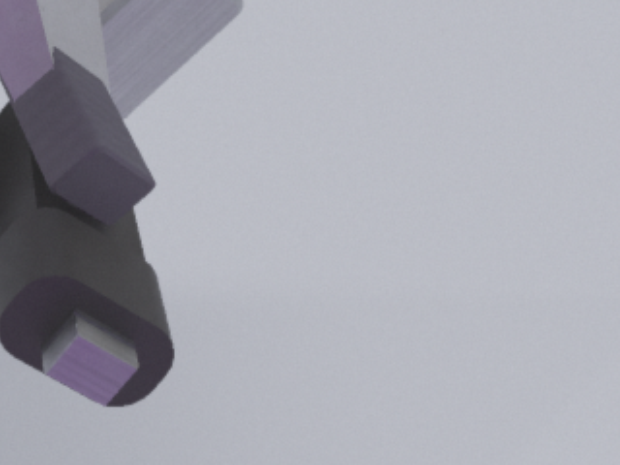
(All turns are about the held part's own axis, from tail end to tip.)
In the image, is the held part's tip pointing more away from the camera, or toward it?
Toward
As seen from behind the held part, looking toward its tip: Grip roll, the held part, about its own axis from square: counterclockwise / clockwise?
Clockwise
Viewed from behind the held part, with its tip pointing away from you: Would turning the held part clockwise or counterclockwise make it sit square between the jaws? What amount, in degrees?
9 degrees counterclockwise
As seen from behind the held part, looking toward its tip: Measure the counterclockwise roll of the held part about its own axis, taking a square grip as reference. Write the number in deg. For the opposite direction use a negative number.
-9
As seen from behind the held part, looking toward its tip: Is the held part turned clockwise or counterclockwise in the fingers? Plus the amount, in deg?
9 degrees clockwise
